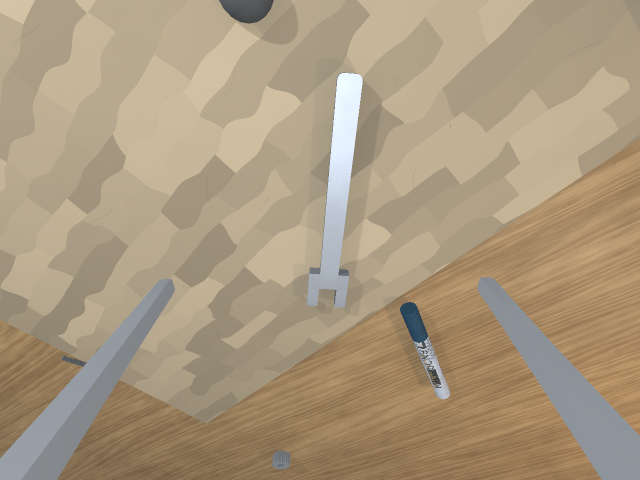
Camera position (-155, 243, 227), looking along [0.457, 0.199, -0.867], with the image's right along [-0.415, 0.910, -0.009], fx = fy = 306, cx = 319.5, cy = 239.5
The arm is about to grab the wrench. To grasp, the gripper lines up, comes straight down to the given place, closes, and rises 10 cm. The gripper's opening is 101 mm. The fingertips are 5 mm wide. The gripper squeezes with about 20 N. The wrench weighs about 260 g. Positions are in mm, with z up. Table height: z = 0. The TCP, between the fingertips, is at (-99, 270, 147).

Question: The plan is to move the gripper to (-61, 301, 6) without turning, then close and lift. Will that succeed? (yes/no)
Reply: yes

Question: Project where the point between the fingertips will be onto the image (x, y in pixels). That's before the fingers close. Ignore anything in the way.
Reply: (339, 221)

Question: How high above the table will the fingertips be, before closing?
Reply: 6 mm
